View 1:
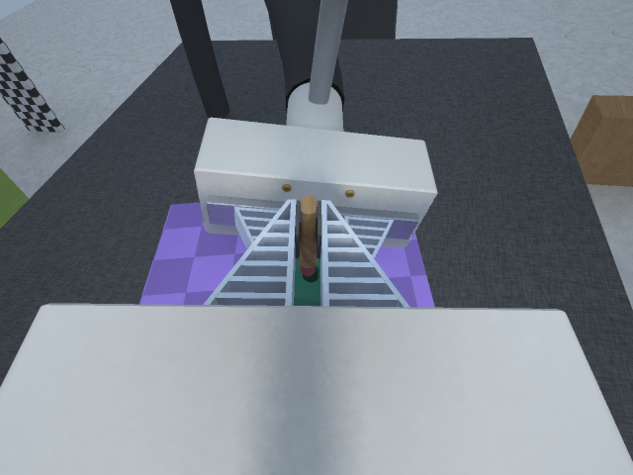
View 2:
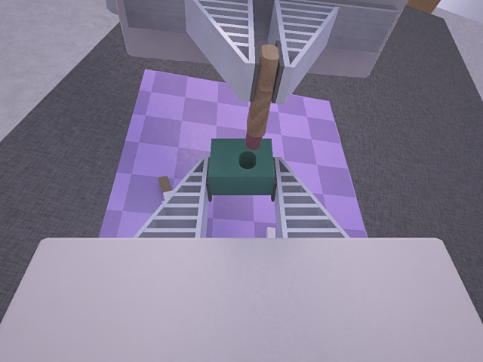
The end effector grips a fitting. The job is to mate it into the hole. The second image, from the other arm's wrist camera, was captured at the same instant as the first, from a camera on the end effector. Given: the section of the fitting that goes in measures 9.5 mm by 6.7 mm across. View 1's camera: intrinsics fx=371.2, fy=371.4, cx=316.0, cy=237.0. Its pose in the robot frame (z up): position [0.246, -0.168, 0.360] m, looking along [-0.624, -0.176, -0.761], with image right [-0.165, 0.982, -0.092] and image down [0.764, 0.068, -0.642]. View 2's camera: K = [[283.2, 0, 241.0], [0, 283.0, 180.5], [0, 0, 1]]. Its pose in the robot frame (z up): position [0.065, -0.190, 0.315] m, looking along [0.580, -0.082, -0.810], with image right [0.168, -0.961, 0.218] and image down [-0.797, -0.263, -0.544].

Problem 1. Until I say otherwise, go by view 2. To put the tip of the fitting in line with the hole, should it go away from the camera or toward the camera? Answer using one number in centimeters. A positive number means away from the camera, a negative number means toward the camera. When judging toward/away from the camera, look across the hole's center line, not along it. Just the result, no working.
-0.30

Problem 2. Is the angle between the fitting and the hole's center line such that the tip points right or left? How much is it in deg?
Left, 6 degrees

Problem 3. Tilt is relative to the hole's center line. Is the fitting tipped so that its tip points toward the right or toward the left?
Its tip points toward the left.

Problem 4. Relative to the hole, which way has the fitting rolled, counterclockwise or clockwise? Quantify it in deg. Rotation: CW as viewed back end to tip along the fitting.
0 degrees

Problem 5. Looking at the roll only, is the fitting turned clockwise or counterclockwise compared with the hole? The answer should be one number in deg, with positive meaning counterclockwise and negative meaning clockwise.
0
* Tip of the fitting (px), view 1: [307, 268]
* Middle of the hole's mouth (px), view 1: [310, 272]
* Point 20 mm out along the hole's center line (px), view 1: [315, 248]
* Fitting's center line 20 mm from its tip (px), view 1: [308, 241]
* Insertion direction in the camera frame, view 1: [-0.13, 0.61, 0.78]
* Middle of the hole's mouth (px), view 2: [247, 159]
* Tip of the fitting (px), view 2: [252, 142]
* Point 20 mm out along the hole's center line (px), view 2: [248, 127]
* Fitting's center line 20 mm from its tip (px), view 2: [259, 106]
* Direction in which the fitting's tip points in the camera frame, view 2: [-0.10, 0.59, 0.80]
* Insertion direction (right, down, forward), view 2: [0.00, 0.59, 0.81]
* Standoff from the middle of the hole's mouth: 0.84 cm
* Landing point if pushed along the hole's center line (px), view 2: [252, 155]
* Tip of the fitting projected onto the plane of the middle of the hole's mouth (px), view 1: [305, 277]

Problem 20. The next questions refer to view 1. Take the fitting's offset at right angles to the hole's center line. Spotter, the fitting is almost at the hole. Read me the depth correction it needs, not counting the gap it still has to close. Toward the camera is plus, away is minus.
-3.3 mm

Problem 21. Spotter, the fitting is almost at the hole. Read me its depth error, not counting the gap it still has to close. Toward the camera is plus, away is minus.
+3.3 mm
